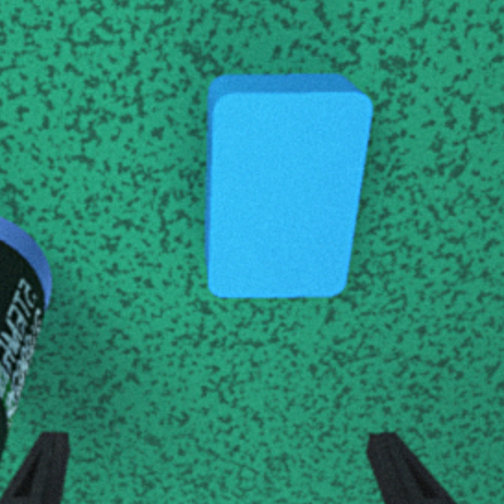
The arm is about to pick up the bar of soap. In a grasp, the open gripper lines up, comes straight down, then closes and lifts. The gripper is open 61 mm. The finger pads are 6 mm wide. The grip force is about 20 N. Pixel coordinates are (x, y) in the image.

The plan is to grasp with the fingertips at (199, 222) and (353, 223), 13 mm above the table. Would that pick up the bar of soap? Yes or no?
Yes
